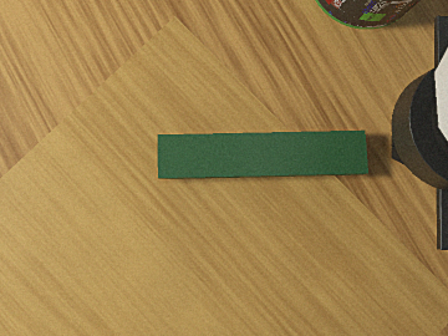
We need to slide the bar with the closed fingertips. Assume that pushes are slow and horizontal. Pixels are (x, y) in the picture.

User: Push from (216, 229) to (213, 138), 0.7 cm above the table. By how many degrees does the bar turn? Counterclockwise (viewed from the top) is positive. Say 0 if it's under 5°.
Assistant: -26
